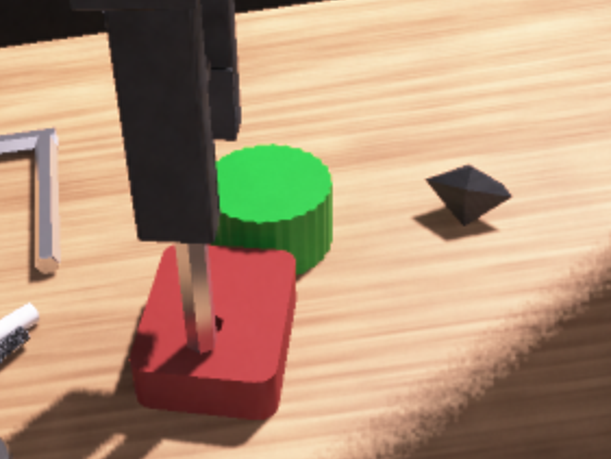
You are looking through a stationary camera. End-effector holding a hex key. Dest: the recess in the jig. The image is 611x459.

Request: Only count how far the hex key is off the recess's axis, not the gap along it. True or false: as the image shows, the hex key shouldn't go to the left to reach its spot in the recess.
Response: True
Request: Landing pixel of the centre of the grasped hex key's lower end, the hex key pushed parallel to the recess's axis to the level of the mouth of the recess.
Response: (202,346)
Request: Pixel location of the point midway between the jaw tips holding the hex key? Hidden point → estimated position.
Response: (192,175)
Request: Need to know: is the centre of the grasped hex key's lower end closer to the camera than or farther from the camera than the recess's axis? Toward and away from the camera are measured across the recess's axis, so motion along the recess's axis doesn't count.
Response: closer
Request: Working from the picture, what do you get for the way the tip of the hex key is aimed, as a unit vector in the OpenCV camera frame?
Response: [0.12, 0.78, 0.61]
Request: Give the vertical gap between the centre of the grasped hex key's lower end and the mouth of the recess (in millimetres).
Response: 1 mm
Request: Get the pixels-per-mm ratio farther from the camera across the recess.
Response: 2.4
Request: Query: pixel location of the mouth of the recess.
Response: (208,324)
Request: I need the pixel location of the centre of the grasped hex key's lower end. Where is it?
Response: (202,343)
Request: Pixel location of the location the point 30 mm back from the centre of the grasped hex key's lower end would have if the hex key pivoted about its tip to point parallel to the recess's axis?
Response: (194,267)
